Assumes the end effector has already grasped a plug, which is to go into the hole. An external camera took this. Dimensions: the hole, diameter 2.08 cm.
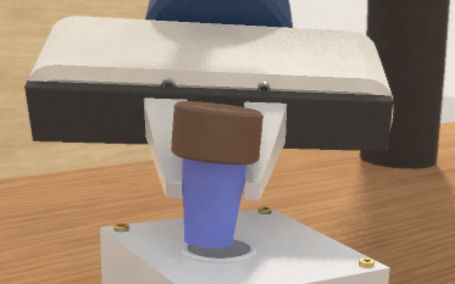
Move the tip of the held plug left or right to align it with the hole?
Right
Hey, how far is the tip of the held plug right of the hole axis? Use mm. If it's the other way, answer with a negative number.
-4
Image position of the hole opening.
(219,247)
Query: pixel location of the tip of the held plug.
(208,242)
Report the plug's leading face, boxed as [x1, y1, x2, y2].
[184, 236, 231, 248]
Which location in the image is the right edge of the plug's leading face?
(231,244)
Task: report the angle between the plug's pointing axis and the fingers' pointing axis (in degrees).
69 degrees
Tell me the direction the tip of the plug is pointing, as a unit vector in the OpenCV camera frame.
[-0.13, 0.96, 0.23]
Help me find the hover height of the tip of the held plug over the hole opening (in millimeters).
2 mm
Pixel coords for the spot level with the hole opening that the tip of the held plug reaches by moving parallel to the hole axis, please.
(208,248)
